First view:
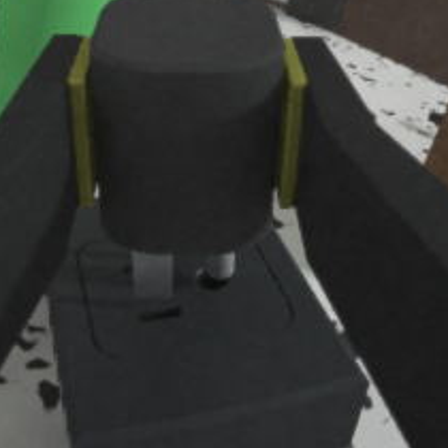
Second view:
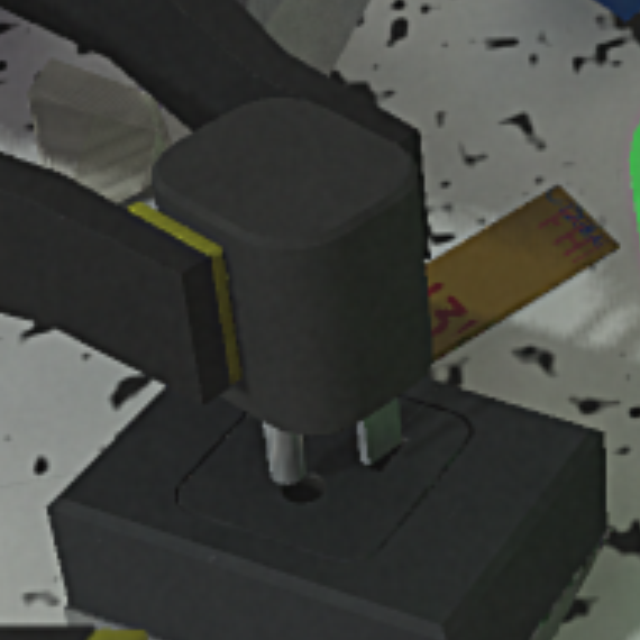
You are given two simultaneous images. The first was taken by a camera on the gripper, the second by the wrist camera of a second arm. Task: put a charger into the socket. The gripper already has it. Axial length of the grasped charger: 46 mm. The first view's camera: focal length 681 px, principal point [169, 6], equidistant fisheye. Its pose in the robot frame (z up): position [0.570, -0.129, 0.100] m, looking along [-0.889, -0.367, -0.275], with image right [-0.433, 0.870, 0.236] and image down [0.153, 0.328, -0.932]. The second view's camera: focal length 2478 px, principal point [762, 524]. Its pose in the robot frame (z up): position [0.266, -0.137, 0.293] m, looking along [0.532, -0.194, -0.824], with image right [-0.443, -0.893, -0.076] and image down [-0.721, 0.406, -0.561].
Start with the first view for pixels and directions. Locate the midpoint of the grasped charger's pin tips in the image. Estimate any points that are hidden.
[185, 271]
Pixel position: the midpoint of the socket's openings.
[179, 283]
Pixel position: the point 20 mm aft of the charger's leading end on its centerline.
[186, 177]
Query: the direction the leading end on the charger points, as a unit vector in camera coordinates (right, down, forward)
[0.00, 0.94, 0.34]
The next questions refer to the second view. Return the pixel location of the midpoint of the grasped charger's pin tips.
[321, 452]
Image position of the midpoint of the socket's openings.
[326, 461]
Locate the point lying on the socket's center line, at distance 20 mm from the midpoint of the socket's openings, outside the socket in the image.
[311, 346]
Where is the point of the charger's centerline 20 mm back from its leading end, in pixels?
[306, 336]
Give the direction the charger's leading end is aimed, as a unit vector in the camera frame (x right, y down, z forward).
[-0.02, 0.74, 0.68]
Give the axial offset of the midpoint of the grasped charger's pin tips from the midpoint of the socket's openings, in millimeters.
2.5 mm
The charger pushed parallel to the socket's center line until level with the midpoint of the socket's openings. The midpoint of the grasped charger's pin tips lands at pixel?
[323, 466]
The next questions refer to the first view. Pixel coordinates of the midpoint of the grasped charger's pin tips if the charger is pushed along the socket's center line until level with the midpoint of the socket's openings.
[185, 282]
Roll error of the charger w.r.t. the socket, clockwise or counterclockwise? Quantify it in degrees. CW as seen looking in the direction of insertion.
clockwise, 15 deg
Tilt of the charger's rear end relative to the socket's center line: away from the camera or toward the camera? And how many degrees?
0 deg
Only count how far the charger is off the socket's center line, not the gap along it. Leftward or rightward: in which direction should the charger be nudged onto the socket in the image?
Leftward
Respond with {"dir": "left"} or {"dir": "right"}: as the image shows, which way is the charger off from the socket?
{"dir": "right"}
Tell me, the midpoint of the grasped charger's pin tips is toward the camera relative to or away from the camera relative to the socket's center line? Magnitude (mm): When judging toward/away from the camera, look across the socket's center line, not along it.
away, 0.4 mm
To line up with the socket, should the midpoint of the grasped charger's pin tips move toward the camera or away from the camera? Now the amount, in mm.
toward, 0.4 mm
